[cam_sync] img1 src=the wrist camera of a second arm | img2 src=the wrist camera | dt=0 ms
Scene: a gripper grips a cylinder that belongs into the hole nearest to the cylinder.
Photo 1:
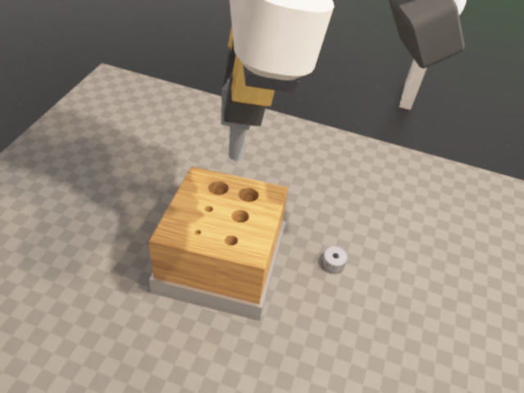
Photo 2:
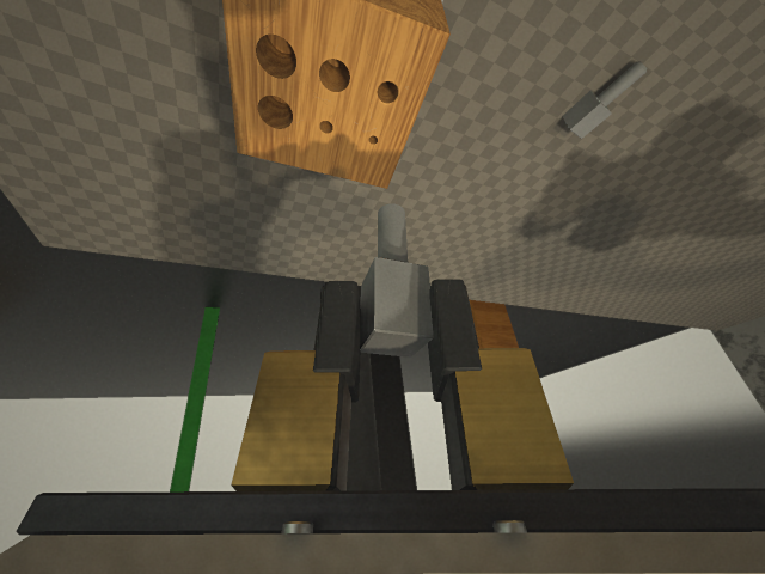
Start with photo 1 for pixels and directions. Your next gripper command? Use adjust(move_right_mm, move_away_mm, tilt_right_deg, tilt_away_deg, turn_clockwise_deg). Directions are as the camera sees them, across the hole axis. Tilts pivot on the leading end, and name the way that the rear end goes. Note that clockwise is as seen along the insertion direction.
adjust(-0.1, 0.1, 0, 0, 0)
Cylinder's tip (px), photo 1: (236, 157)
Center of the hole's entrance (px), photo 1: (231, 240)
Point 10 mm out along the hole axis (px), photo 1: (231, 231)
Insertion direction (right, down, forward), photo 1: [-0.09, 0.73, 0.68]
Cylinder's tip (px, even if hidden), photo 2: (391, 211)
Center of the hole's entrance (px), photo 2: (387, 93)
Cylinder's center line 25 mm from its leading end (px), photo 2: (392, 267)
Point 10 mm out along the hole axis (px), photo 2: (388, 104)
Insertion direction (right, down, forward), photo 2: [-0.01, -0.85, 0.52]
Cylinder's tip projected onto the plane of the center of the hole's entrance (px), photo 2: (388, 93)
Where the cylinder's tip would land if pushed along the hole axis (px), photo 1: (231, 240)
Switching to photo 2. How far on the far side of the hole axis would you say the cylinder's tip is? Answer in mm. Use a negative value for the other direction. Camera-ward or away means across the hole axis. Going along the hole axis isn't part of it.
-0.1
